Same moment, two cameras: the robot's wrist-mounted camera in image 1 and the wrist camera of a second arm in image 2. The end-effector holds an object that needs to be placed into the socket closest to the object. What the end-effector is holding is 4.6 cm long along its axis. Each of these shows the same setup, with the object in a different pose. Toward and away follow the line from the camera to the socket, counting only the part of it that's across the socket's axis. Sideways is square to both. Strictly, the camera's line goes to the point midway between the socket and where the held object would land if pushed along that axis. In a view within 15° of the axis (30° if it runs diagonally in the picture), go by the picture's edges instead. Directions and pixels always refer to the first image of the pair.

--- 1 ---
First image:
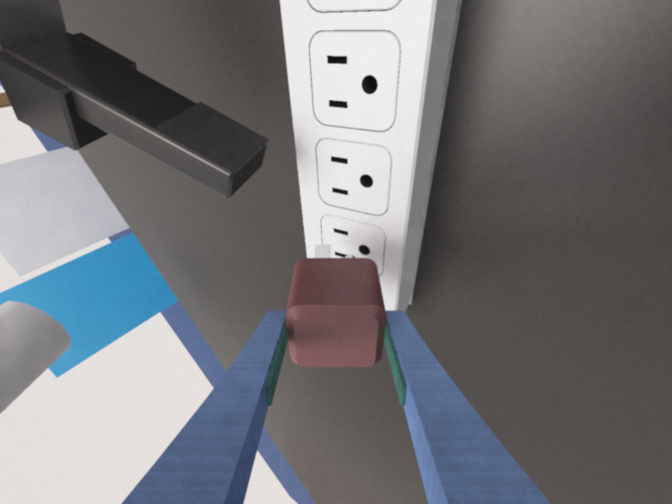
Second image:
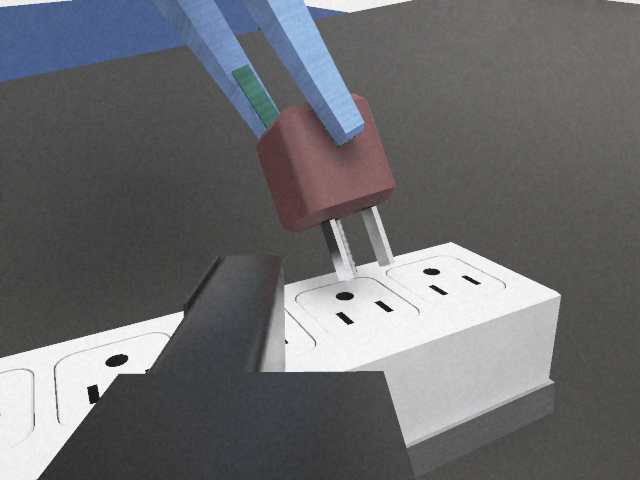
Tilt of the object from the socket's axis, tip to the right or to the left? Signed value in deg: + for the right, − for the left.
-20
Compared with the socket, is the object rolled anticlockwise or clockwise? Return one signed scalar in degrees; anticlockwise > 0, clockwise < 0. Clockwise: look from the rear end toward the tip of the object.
0
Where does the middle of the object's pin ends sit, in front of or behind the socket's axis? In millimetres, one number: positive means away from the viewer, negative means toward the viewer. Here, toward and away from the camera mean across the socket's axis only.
+1
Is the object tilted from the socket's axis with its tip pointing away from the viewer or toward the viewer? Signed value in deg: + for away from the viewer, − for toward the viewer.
+19
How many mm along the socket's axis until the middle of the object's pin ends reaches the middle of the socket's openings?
10 mm

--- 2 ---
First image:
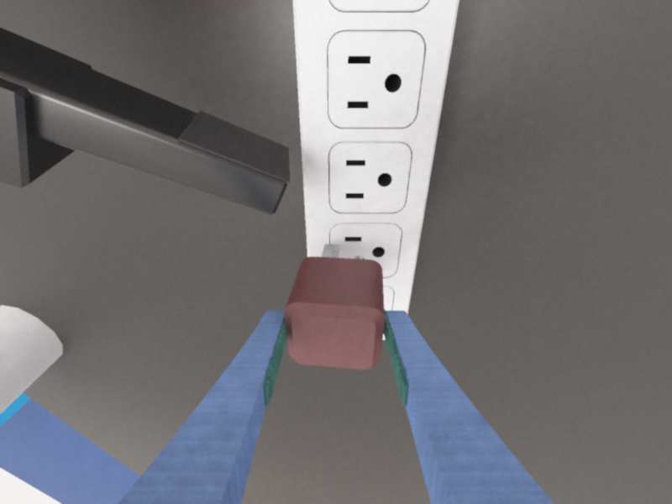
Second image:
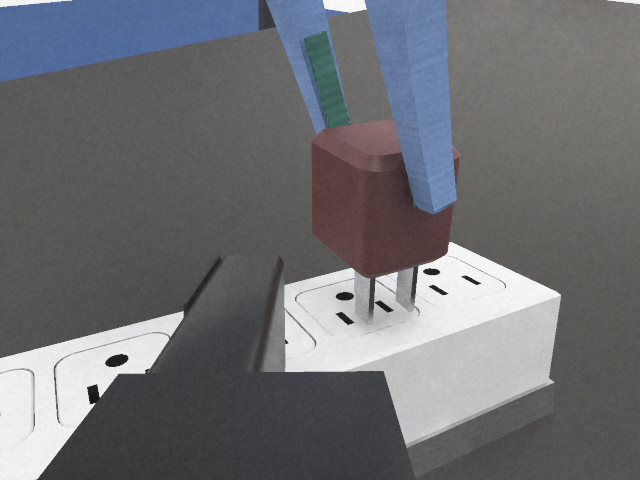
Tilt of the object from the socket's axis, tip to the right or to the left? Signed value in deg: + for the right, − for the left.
+6
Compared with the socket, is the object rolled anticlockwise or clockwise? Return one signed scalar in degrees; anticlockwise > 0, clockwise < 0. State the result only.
0
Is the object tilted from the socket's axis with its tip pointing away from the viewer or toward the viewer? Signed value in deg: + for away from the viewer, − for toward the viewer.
+1
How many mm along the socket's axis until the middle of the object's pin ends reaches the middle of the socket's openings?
4 mm

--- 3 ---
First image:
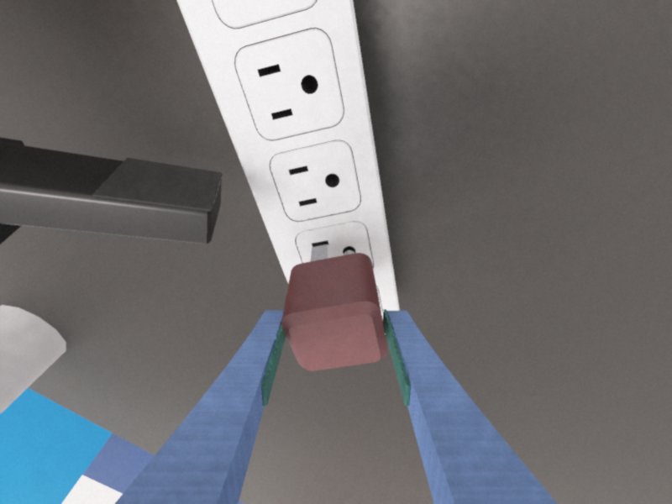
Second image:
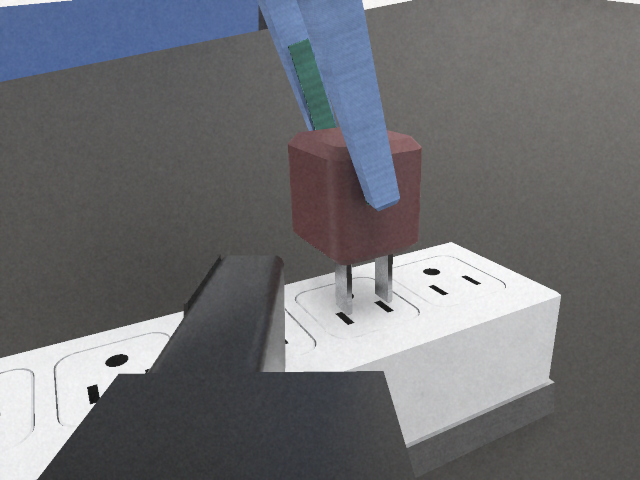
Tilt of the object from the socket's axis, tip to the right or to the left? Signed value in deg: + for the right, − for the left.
0
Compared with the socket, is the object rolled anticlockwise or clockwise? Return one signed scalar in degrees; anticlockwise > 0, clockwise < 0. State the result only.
0
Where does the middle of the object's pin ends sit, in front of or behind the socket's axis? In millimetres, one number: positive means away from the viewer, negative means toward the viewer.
0
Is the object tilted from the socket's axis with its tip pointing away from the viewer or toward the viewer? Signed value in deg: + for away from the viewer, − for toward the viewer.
0
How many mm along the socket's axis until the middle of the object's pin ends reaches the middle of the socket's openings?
2 mm
